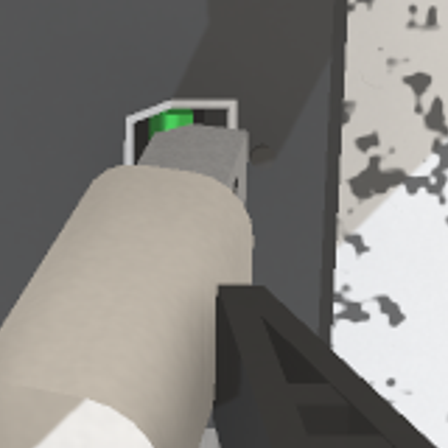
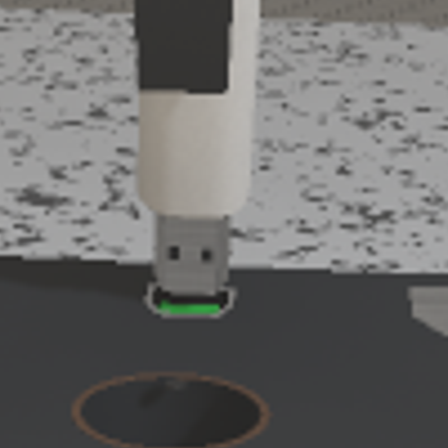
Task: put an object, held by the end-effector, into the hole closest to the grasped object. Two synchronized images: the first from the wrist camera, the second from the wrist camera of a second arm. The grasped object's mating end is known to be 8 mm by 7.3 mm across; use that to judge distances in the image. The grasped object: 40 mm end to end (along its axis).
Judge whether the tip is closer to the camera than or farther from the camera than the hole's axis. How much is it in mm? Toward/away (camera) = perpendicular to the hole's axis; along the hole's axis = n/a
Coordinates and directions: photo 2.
1.2 mm farther
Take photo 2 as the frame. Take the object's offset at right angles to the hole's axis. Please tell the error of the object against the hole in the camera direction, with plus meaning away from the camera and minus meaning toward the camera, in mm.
+1.2 mm
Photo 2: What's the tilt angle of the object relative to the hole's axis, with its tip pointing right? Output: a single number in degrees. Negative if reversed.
-1
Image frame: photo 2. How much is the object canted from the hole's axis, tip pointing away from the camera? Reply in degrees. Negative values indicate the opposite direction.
19
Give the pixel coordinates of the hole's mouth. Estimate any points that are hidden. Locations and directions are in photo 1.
(180, 156)
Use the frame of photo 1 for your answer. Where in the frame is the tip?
(200, 171)
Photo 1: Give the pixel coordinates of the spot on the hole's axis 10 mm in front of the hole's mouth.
(197, 211)
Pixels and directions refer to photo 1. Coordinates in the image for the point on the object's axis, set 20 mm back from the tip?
(140, 299)
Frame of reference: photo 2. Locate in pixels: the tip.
(191, 273)
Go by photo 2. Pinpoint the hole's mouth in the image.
(189, 301)
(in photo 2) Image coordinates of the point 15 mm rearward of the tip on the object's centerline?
(194, 163)
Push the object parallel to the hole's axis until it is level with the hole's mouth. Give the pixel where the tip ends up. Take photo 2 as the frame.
(190, 297)
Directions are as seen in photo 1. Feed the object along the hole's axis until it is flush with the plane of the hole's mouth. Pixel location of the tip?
(195, 157)
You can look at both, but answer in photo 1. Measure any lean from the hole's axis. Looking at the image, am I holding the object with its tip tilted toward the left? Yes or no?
No
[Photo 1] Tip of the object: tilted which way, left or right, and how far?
19° to the right
